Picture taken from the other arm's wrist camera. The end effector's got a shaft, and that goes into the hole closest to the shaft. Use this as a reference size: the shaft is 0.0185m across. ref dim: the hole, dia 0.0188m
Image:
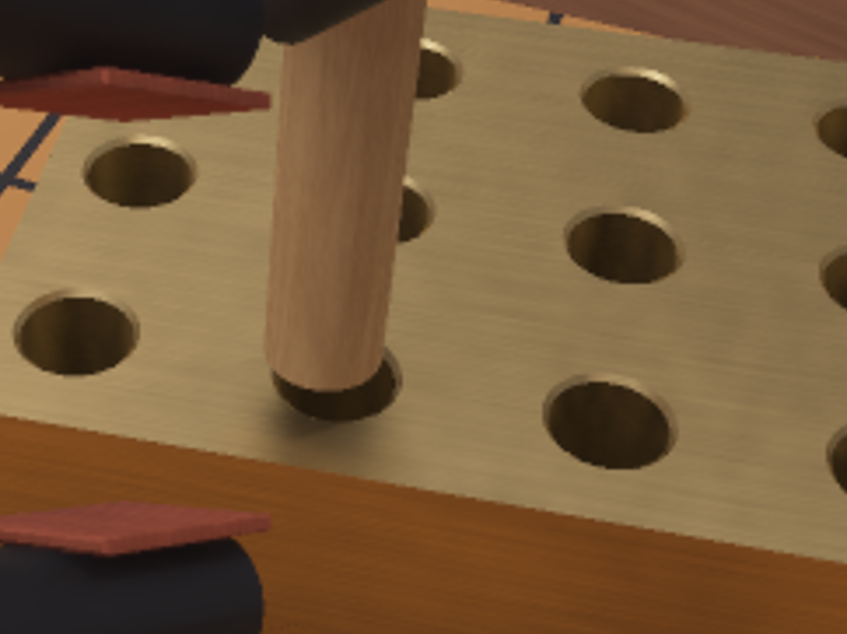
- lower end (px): (323,350)
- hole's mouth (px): (336,374)
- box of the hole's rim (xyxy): [277, 334, 395, 416]
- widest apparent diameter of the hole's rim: 118 px
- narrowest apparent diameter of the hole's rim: 82 px
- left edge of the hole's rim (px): (278,369)
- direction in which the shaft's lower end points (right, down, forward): [-0.01, 0.76, 0.65]
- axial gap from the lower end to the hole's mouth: 7 mm
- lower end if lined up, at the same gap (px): (339,341)
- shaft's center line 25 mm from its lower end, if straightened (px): (333,227)
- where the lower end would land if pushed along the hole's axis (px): (320,383)

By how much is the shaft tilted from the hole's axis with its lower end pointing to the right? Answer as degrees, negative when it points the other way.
0

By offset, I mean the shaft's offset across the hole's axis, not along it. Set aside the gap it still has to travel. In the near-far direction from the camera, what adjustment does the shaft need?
Move it farther from the camera.

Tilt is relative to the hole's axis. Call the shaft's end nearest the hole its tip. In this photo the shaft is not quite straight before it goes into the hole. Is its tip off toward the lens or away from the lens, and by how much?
Toward the lens, 2°

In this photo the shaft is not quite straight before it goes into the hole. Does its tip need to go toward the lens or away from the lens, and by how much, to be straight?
Away from the lens, 2°
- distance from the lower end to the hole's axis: 3 mm
